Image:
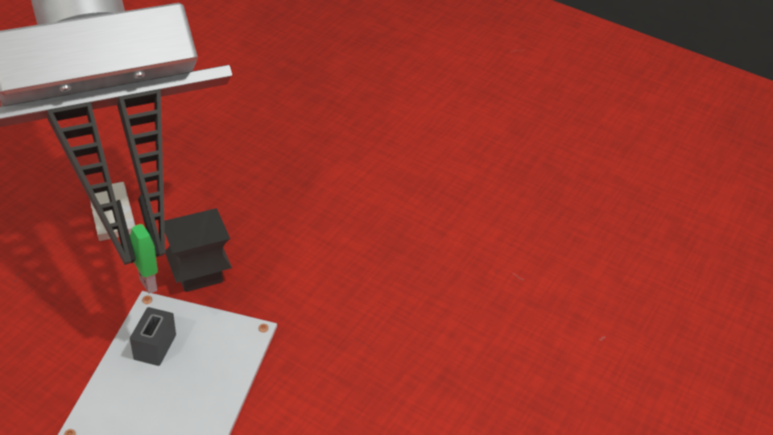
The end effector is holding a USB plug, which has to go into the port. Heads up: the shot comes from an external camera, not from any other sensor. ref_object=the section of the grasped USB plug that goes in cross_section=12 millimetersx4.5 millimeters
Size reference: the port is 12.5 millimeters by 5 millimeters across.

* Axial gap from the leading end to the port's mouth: 28 mm
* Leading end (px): (148, 285)
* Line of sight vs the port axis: 40°
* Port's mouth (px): (151, 325)
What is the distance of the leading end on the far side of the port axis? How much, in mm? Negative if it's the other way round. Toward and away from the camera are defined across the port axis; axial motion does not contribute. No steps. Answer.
2
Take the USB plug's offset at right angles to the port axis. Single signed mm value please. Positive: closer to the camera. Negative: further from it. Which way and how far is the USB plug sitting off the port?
-2
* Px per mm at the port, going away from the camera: 1.5
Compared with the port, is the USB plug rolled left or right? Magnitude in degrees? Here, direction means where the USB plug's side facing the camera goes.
Right, 47°
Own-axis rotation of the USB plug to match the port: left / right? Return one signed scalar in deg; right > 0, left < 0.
-47
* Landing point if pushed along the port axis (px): (154, 322)
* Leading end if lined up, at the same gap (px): (146, 288)
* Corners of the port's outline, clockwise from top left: (152, 315), (161, 317), (151, 336), (142, 333)
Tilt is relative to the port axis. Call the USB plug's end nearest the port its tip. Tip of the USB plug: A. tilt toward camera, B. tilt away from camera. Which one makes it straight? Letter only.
B
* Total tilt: 3°
